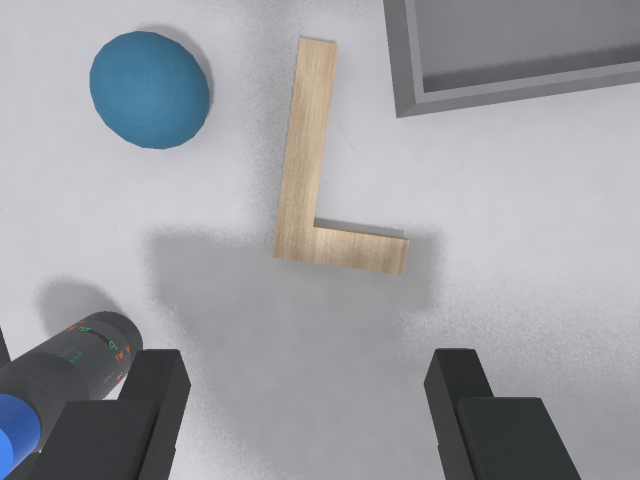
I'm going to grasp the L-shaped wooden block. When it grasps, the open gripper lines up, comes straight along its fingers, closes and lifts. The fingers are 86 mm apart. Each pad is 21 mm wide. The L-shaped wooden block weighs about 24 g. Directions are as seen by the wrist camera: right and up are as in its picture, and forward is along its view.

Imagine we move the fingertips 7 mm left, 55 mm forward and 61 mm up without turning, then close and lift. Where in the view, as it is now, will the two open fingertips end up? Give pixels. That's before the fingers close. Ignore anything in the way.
(212, 205) and (383, 206)

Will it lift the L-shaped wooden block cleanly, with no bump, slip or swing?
No.
